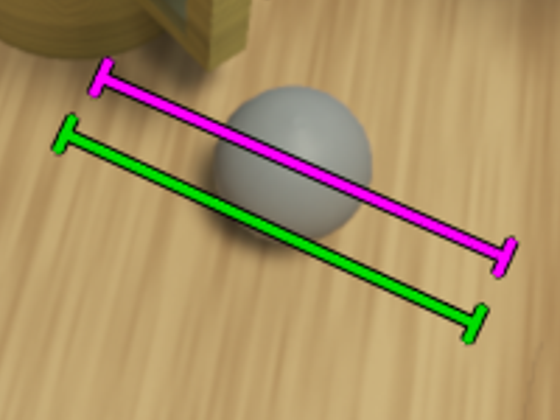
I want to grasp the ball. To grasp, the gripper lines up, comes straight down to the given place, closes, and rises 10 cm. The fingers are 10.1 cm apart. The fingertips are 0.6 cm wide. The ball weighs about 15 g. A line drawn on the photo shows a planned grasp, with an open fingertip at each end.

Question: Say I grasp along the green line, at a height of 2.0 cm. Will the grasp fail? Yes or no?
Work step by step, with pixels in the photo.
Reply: Open fingertips: (65, 134) and (474, 324)
Way in: clear.
The fingers overlap it by 0.8 cm from their tips.
They only catch its edge, so the first finger pushes it aside.
Answer: Yes
